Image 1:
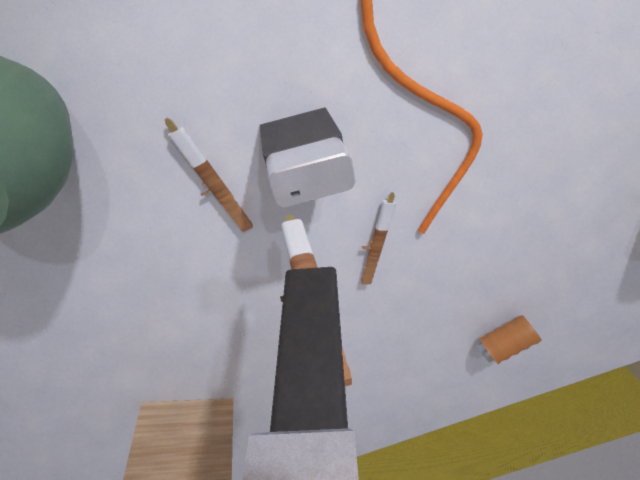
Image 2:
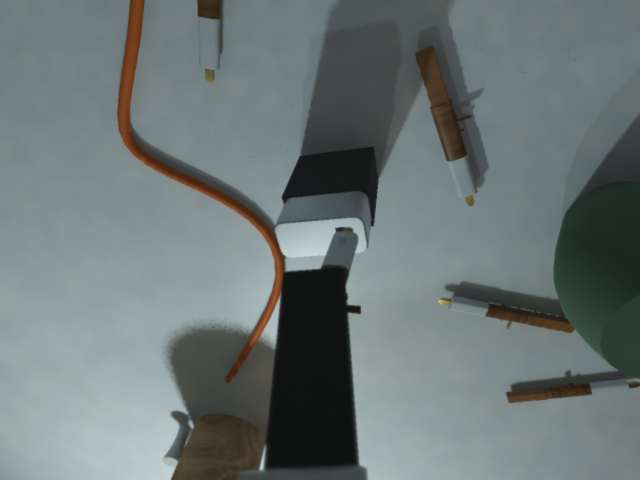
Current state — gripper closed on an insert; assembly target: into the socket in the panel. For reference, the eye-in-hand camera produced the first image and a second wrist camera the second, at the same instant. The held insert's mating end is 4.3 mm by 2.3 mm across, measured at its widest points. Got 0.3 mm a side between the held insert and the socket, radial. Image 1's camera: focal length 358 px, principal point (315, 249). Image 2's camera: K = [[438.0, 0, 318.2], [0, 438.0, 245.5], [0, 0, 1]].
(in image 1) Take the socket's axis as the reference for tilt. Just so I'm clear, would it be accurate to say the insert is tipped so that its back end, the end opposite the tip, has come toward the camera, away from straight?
No
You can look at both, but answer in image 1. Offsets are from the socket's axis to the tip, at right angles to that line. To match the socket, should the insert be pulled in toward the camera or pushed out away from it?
Pulled in
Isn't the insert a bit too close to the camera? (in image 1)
No
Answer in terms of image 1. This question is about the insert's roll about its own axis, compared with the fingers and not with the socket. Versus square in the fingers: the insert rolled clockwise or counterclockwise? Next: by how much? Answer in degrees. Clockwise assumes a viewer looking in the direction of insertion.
Can't tell exactly from this view: probably between 10° clockwise and 20° counterclockwise. A closer look or another angle would help.
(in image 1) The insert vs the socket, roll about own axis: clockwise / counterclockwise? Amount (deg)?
Unclear from this view: probably between 10° clockwise and 20° counterclockwise. I'd look again from closer, or from another side.
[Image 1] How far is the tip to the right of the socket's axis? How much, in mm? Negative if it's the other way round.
-5.4
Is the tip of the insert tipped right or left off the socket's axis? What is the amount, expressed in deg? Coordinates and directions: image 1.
Left, 3°
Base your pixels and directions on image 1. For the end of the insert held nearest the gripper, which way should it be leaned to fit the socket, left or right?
left
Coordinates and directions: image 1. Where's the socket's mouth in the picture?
(295, 193)
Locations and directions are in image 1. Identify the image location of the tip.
(289, 215)
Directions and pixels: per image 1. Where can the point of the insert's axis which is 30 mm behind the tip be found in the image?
(300, 255)
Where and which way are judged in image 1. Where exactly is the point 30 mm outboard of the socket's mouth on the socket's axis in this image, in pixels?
(303, 226)
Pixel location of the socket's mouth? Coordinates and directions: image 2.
(340, 229)
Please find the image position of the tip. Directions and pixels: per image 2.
(349, 228)
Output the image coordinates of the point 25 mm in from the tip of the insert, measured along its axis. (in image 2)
(338, 260)
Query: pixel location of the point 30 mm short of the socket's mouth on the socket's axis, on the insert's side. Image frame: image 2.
(331, 272)
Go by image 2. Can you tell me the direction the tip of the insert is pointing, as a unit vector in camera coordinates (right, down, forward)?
[0.22, -0.53, 0.82]
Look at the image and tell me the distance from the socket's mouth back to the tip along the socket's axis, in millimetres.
8.5 mm
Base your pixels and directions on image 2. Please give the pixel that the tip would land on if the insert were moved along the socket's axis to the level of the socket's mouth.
(351, 217)
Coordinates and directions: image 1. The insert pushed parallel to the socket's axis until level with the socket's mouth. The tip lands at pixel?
(287, 206)
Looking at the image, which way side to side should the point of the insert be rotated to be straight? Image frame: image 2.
Left
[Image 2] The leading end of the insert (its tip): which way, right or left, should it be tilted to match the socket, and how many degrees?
Left, 4°
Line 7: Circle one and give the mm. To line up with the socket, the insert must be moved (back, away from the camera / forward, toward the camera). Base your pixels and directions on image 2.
Back, away from the camera, 7.7 mm
